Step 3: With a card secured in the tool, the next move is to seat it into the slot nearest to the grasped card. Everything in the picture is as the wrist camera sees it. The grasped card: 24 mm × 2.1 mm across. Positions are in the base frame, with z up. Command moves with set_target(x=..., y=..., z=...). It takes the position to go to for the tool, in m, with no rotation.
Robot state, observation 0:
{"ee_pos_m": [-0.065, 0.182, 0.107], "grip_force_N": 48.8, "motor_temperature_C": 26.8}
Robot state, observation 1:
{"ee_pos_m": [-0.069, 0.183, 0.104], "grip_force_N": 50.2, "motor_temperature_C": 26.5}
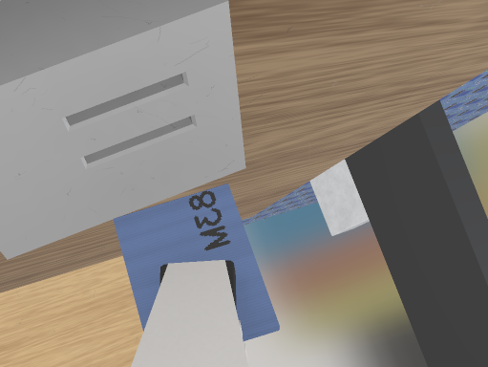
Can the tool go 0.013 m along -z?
set_target(x=-0.069, y=0.183, z=0.091)
